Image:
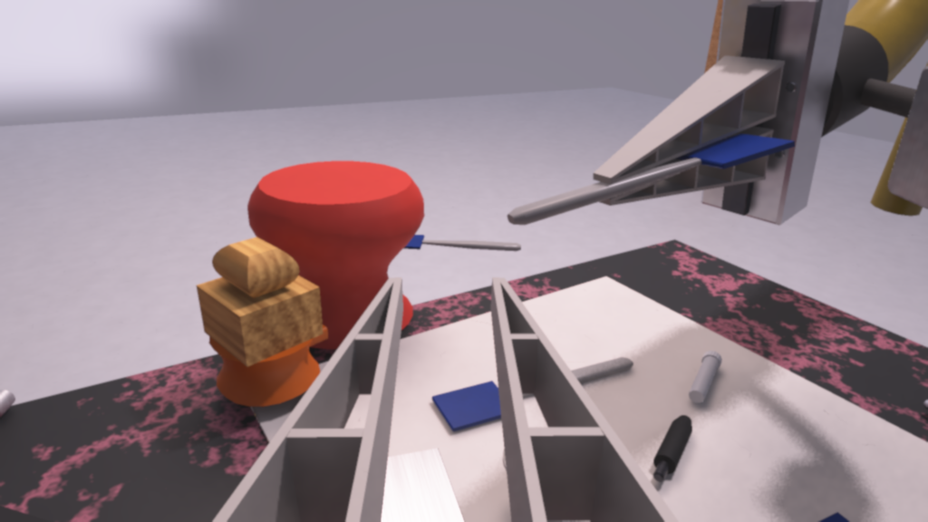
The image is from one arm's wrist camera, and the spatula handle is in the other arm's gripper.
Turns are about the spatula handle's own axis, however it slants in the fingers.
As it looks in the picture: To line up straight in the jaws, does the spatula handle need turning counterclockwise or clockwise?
clockwise

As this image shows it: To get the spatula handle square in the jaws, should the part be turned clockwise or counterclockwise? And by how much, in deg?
clockwise, 8 degrees

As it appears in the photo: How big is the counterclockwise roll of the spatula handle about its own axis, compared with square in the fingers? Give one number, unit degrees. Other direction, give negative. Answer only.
8

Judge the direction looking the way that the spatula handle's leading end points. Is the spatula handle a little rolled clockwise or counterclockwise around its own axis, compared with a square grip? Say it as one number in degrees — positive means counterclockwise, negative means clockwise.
-8
